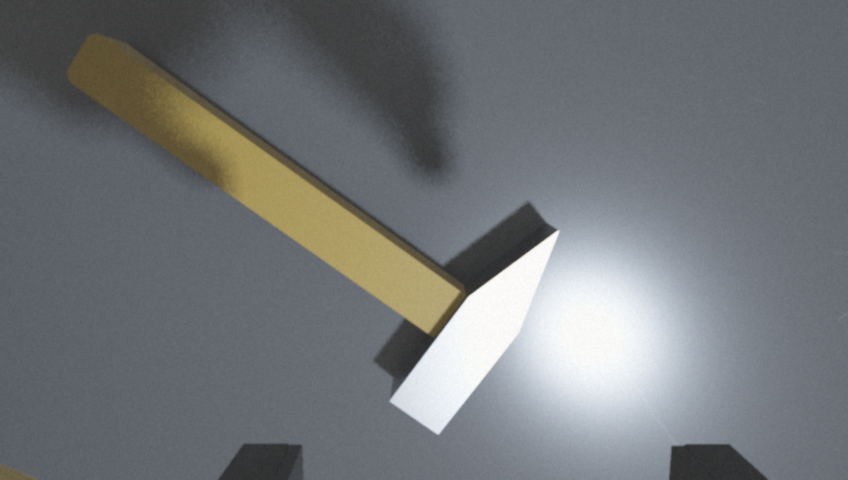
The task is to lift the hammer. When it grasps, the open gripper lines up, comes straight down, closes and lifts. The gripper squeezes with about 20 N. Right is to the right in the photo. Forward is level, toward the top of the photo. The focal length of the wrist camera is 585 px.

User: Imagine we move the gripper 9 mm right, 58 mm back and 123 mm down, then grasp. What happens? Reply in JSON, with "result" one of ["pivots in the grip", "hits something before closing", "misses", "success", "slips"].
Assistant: {"result": "misses"}

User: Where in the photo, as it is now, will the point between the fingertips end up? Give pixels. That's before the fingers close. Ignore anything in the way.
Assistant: (475, 438)
